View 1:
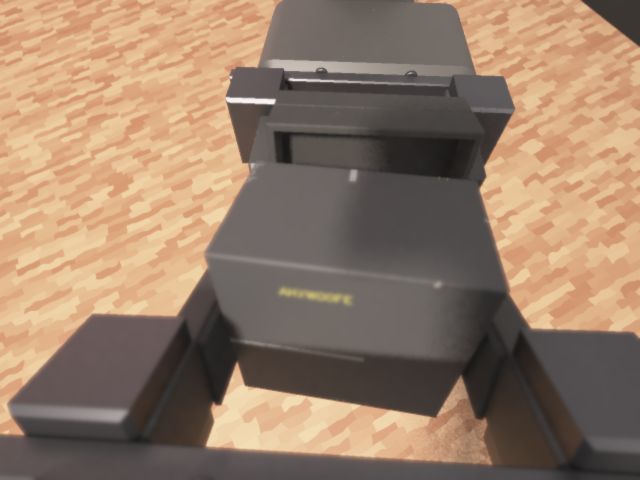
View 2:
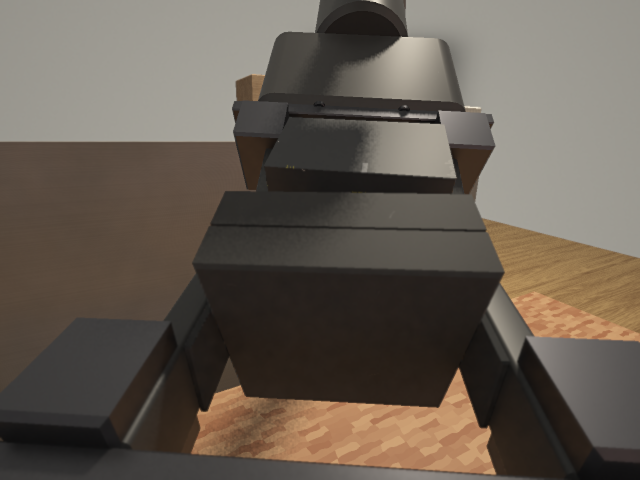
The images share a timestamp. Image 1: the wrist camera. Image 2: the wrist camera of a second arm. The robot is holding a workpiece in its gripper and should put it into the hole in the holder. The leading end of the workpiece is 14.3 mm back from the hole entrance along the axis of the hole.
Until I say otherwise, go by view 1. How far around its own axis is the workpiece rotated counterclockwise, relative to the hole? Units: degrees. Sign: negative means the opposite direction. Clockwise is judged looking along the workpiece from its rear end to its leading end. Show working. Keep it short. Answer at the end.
Across its leading end, its midline runs from [267, 238] to [448, 259]
Matched to the hole, that would run from [267, 238] to [448, 260]
So it's rolled about 0°
=> 0
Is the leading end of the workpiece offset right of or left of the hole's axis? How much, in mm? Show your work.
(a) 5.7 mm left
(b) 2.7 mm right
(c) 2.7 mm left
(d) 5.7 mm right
Leading end at [354, 249], hole at [363, 214]
Gap along the axis ≈ 14.3 mm
Pushed straight in, it lands at [354, 216]
Its miss has a component of 8.9 px left
Scale that way ≈ 3.29 px/mm
Offset = 8.9 / 3.29 = 2.7 mm
=> c
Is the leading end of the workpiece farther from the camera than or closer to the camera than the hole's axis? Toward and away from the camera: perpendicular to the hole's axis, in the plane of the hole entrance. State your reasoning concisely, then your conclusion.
View 1: leading end at [354, 249], hole at [363, 214]
View 2: leading end at [352, 242], hole at [343, 273]
Let g be the gap along the axis, d the offset away from view 1's camera, and s the offset to the right in view 1
s ≈ -2.7 mm
In view 1 it looks 9.6 mm out along the axis: 0.62 g + 0.78 d + 0.02 s = 9.6
In view 2 it looks 9.8 mm out along the axis: 0.74 g - 0.66 d + 0.07 s = 9.8
Solving: g = 14.4 mm, d = 1.0 mm
=> Farther
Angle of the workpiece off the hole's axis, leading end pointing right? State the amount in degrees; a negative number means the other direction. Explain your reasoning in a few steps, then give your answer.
Leading end at [354, 249]
30 mm back along its center line: [342, 345]
If it were straight, that would be at [355, 346]
The difference has a component of 12.8 px left
At about 4.67 px/mm, that's 12.8 / 4.67 = 2.7 mm
Its rear end leans asin(2.7 / 30) = 5° that way, so its leading end points right
=> 5
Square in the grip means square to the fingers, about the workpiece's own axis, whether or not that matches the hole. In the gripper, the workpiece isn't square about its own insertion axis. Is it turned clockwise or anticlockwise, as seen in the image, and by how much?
clockwise, 3°
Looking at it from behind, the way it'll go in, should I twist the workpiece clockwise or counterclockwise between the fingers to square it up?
counterclockwise
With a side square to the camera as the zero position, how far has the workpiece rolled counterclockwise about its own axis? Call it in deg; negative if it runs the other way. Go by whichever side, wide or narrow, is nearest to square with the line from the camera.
1
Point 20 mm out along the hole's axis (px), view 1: [365, 261]
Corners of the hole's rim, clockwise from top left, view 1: [273, 130], [475, 139], [429, 275], [284, 266]
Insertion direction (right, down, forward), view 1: [0.07, -0.68, 0.73]
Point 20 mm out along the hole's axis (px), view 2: [344, 227]
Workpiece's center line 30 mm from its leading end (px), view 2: [360, 187]
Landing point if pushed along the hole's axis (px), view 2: [352, 276]
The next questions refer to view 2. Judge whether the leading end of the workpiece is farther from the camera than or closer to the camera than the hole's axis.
Farther
